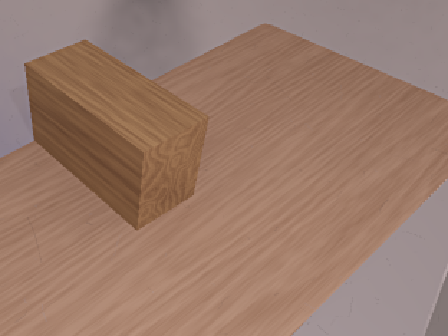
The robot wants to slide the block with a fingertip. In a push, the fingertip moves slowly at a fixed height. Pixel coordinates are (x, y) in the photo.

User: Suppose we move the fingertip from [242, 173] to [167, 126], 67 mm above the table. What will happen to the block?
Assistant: It slides along with almost no turn.

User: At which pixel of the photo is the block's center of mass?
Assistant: [109, 129]

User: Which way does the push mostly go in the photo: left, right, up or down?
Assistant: left
